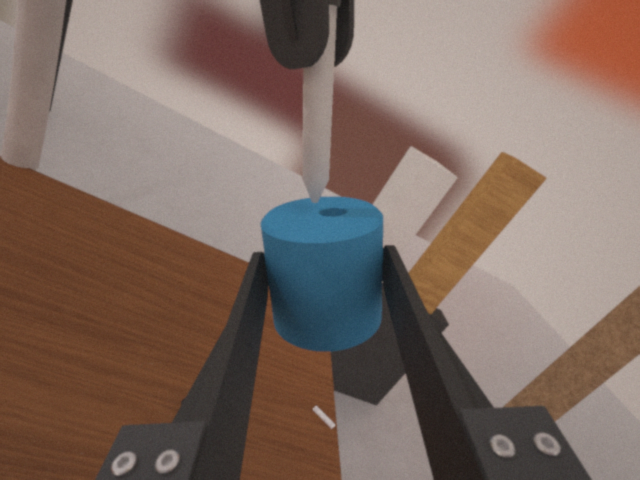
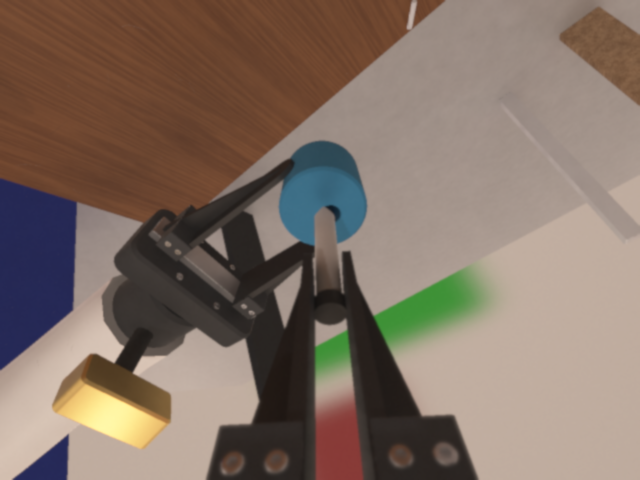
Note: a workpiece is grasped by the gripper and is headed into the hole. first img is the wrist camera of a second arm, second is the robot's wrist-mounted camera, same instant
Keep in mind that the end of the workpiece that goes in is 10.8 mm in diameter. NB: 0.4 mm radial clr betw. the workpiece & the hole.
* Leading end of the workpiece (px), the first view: (314, 201)
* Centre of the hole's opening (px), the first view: (332, 211)
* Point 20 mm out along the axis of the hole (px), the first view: (330, 164)
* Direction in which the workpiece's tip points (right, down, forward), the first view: [-0.03, 0.89, 0.46]
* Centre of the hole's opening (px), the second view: (330, 214)
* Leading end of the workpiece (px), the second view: (323, 208)
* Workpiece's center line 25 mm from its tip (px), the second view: (325, 235)
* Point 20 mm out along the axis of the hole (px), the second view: (332, 231)
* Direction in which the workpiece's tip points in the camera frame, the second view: [-0.03, -0.61, 0.79]
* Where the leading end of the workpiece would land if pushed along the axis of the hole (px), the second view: (323, 204)
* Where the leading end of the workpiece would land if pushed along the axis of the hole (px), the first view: (315, 212)

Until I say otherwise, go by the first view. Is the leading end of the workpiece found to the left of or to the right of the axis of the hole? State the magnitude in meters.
0.007 m left

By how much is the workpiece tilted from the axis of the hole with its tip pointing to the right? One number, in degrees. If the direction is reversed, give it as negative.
-5

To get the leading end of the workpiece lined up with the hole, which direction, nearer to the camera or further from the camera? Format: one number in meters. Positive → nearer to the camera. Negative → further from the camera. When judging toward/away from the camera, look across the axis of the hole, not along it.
0.000

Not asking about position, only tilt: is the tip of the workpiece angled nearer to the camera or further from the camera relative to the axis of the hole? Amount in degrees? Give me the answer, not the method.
3 degrees further
